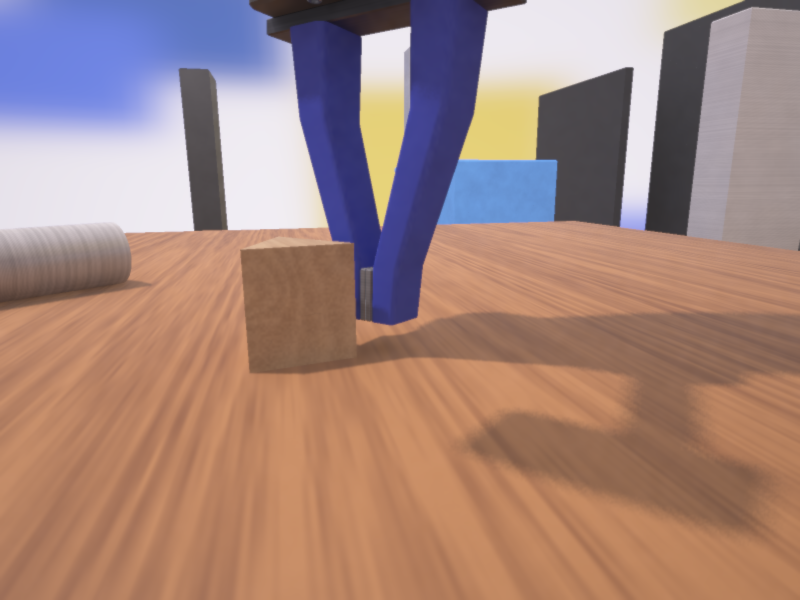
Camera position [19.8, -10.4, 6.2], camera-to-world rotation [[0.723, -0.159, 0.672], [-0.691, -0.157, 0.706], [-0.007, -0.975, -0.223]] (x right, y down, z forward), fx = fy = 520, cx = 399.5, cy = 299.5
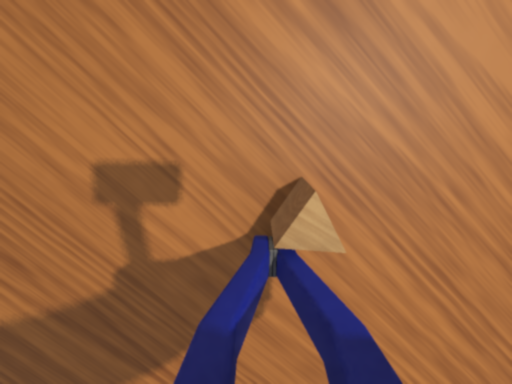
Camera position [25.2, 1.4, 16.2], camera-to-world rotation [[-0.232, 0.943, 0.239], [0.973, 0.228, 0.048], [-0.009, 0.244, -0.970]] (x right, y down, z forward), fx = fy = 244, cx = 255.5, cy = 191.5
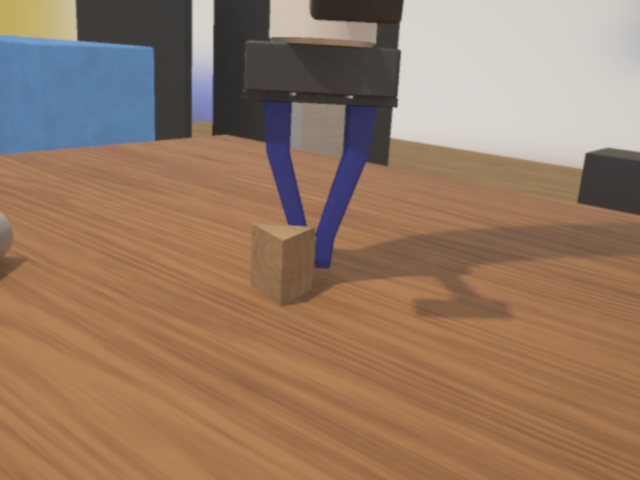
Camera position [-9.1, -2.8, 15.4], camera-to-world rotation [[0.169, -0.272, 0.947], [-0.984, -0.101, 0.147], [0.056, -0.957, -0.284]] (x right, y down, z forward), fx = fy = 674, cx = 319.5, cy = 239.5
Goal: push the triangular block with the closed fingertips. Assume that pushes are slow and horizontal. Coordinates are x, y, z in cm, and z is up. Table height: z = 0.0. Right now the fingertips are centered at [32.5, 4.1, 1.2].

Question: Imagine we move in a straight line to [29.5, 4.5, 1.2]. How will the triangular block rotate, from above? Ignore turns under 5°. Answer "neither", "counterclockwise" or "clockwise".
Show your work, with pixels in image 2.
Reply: The push goes from [271, 248] to [289, 208].
In image 2, it goes mostly up.
The center of mass is at [304, 217]. Projected to the push's height, it's at [302, 213].
The push's line passes left of the center of mass.
Pushing up, left of the center of mass, turns it clockwise.
Answer: clockwise

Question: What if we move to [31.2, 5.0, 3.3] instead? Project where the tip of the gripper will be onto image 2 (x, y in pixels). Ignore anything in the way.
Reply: [293, 248]

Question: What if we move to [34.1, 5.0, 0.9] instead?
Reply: [277, 269]

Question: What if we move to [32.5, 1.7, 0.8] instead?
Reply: [237, 238]
